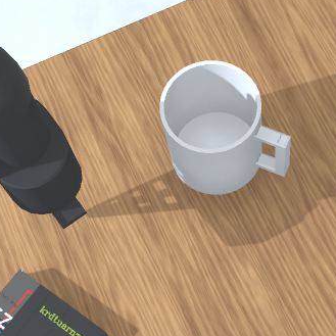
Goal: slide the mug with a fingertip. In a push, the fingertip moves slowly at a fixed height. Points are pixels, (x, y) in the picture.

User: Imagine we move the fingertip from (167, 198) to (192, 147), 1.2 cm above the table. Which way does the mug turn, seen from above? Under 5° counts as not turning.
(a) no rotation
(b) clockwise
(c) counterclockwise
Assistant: b

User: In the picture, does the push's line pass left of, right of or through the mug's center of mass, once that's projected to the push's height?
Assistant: Left of it

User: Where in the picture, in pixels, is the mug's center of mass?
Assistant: (220, 135)

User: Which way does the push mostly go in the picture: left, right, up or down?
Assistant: up
